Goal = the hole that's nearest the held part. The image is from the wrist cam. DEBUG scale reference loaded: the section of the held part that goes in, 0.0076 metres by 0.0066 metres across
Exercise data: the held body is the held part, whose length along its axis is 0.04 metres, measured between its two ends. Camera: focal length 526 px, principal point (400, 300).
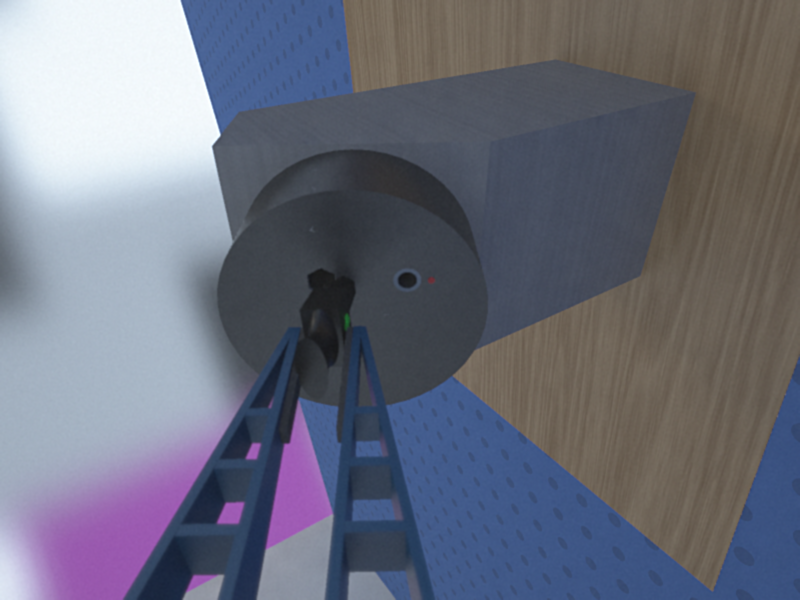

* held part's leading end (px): (344, 286)
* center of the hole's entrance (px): (322, 281)
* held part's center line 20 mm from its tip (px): (330, 322)
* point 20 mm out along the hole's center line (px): (313, 324)
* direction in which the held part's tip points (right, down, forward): [0.09, -0.48, 0.87]
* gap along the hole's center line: 0.1 cm
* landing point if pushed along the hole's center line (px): (344, 285)
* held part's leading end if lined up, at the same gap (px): (321, 283)

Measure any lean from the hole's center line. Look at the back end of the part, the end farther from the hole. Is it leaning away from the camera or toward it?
Toward it

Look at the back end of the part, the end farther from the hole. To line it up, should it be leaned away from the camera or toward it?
Away

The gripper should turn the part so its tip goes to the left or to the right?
So the tip goes to the left.

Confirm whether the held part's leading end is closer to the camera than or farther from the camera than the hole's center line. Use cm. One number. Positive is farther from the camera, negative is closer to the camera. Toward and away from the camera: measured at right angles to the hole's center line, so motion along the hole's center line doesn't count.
0.0

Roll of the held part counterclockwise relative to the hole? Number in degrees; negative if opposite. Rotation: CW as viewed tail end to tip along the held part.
4

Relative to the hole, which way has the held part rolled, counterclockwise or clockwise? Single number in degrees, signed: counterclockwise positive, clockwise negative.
4

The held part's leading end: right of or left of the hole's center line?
right

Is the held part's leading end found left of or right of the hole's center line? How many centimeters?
0.6 cm right
